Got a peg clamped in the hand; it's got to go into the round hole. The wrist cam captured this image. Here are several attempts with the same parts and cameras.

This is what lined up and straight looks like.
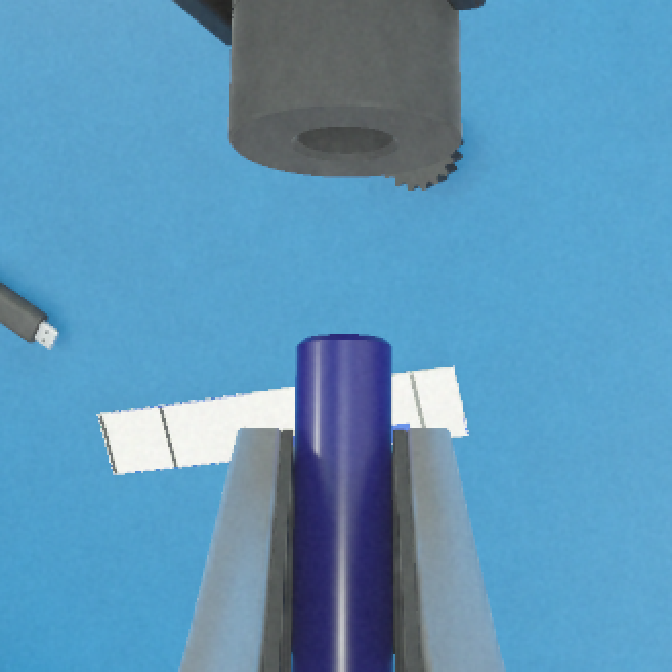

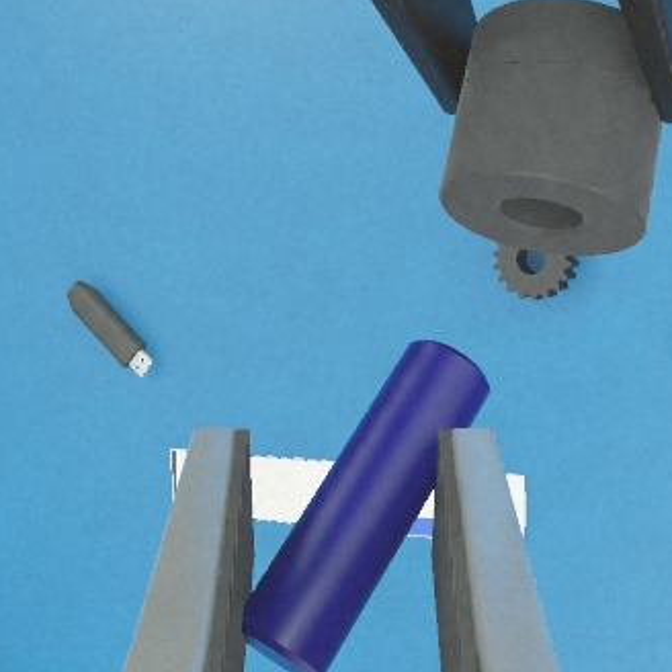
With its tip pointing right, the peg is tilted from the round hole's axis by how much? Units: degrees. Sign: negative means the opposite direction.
18.2
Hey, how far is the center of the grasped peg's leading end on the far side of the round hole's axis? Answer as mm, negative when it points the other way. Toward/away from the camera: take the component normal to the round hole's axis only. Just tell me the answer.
-12
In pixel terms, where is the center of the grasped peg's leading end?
(451, 364)
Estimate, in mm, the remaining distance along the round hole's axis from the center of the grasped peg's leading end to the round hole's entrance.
24 mm

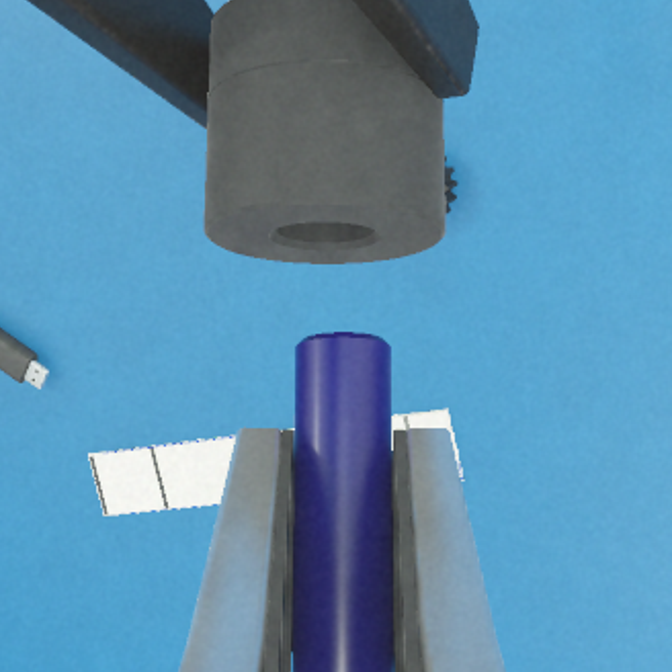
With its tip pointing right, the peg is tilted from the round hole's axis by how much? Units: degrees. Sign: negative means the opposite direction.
-0.2
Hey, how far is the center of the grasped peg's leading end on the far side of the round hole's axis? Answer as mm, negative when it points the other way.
3
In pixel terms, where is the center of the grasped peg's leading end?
(343, 340)
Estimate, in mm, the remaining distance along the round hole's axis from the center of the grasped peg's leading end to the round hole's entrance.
11 mm

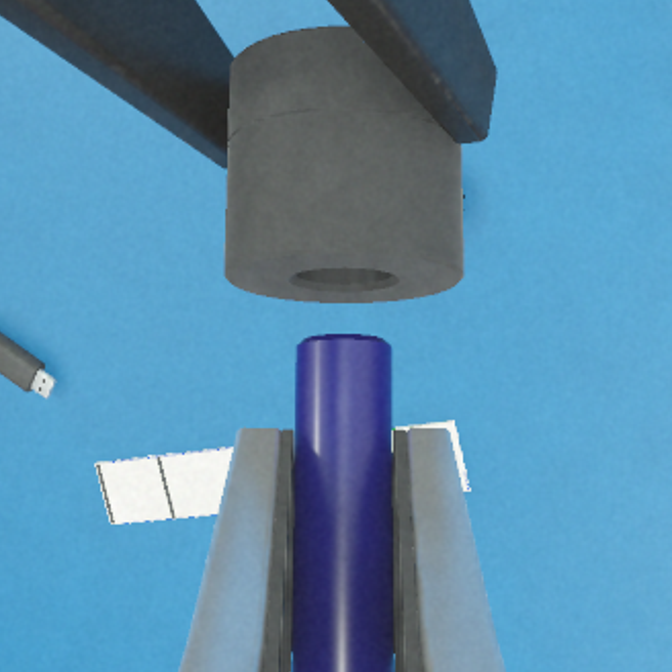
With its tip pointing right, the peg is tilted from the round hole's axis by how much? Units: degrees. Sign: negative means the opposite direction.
-0.1
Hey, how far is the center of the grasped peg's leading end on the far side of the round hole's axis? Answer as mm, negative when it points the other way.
0
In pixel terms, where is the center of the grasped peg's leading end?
(343, 340)
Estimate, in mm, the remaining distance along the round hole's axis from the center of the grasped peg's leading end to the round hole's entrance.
7 mm

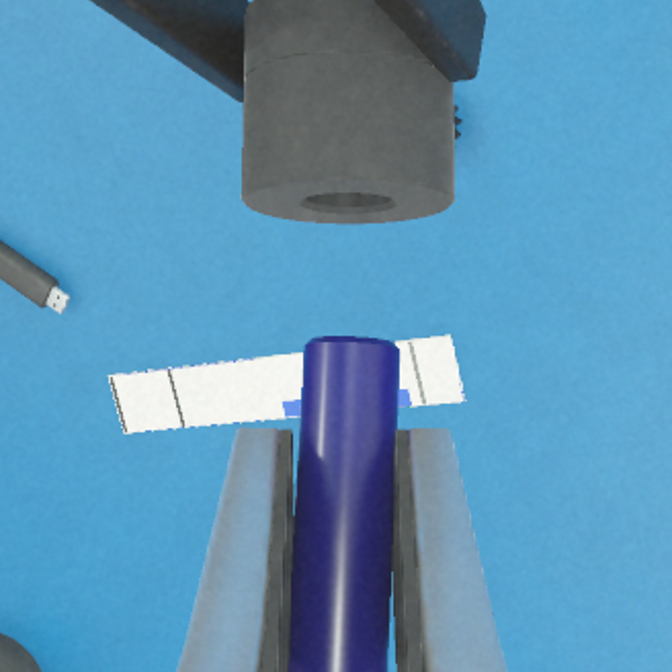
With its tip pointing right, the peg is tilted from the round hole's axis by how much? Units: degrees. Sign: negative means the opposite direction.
2.5
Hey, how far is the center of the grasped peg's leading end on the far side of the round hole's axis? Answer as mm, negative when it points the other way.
-15
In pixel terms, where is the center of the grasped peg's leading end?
(352, 341)
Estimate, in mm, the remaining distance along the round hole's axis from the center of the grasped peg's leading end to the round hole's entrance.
18 mm
